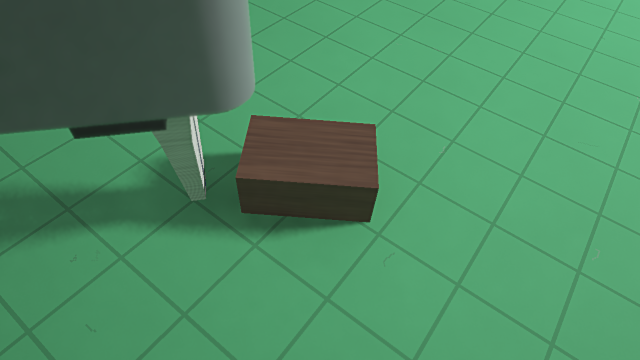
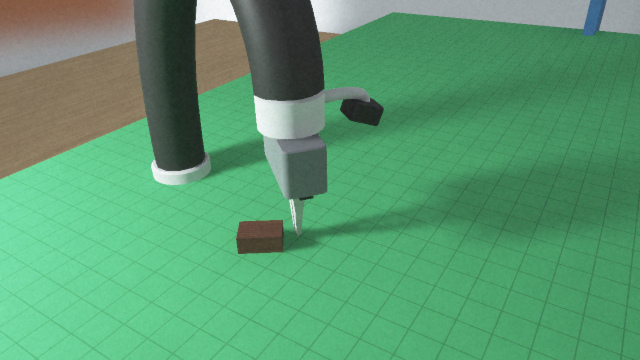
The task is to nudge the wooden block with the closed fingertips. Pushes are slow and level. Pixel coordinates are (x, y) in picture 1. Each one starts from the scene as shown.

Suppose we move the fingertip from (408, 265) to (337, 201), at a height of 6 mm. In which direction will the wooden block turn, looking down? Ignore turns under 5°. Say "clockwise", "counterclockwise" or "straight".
counterclockwise

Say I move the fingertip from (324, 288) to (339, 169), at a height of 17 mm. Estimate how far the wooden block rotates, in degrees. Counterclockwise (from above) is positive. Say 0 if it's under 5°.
30

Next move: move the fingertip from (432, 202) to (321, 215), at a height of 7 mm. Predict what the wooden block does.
It slides, and turns clockwise by about 25° (seen from above).

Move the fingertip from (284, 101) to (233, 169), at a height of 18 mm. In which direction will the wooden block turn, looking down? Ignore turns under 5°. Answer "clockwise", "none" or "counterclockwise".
counterclockwise

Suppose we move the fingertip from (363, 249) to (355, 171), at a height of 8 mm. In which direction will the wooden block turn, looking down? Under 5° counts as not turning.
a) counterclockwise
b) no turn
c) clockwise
a

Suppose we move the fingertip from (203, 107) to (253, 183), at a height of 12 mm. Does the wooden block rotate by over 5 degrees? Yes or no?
Yes

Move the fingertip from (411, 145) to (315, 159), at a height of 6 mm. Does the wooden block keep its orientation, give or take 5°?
No
